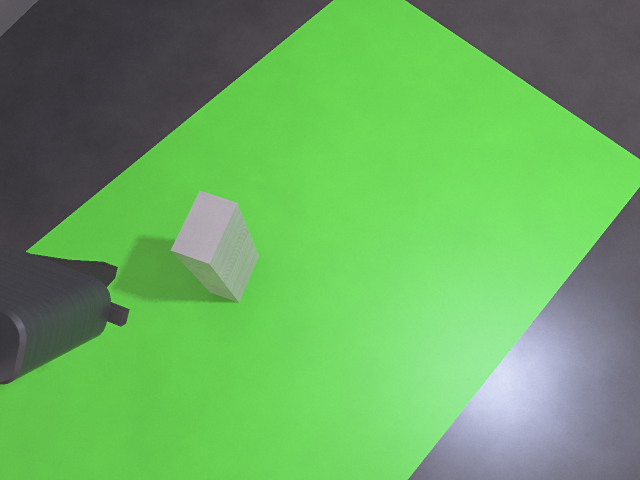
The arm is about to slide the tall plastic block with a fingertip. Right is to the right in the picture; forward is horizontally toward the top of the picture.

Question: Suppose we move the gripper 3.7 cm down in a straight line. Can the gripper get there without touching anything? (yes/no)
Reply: yes
